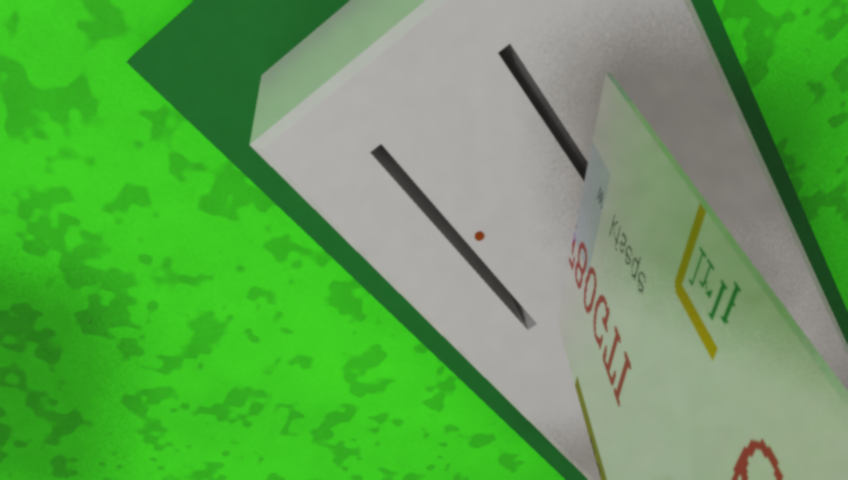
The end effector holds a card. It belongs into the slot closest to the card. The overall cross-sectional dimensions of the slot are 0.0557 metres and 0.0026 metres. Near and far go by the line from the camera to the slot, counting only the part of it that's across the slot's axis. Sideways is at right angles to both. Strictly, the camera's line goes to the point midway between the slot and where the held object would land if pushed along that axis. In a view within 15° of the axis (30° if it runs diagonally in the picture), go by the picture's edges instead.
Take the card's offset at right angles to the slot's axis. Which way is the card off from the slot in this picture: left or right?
left
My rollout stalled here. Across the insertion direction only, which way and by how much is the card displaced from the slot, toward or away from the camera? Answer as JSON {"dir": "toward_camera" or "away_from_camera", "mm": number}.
{"dir": "away_from_camera", "mm": 4.7}
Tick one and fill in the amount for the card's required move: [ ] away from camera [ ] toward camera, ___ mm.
Toward camera, 4.7 mm
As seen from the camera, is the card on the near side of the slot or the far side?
far
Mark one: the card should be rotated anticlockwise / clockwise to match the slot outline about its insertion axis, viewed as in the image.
anticlockwise
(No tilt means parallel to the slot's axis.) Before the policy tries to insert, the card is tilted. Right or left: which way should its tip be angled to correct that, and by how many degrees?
Left, 9 degrees
